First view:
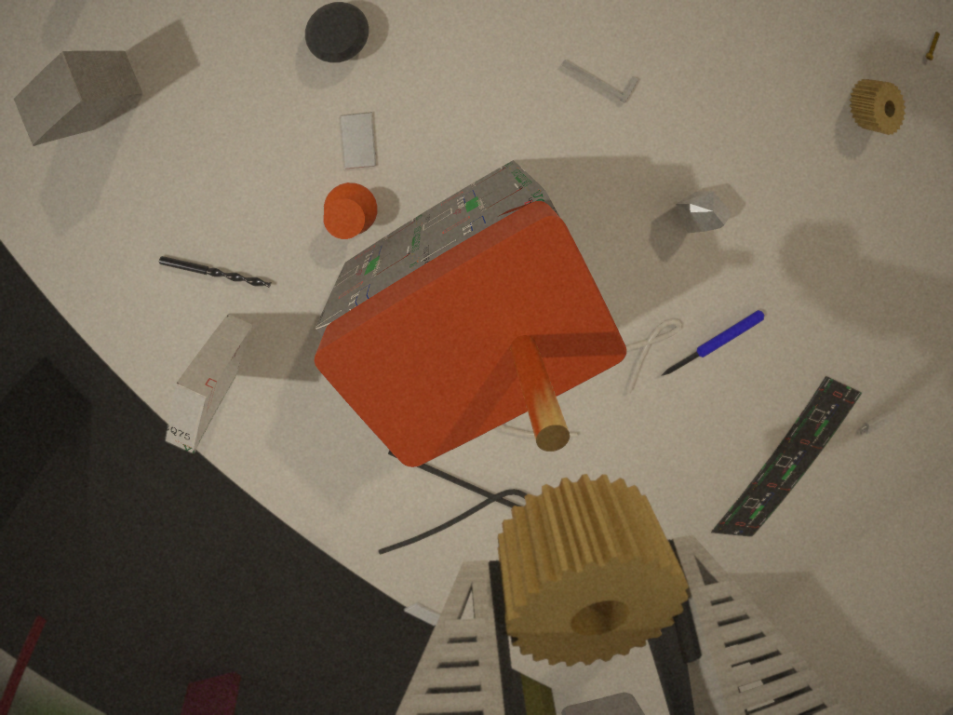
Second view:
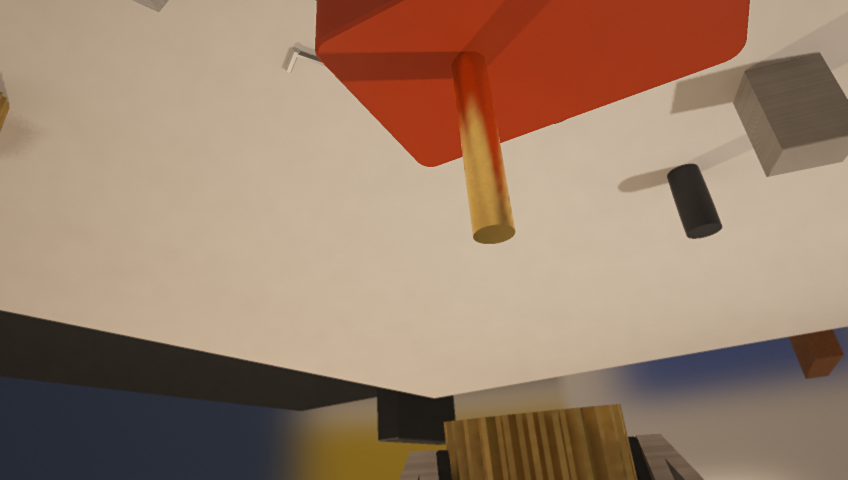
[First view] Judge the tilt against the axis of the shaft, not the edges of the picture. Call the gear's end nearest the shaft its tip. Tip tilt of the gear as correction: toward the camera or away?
As correction, the tip should be tilted 6° toward the camera.

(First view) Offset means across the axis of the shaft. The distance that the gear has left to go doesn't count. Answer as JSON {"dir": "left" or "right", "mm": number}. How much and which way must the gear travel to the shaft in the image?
{"dir": "right", "mm": 1.4}

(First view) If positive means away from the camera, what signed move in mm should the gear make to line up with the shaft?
+4.4 mm

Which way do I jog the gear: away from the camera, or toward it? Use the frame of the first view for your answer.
away
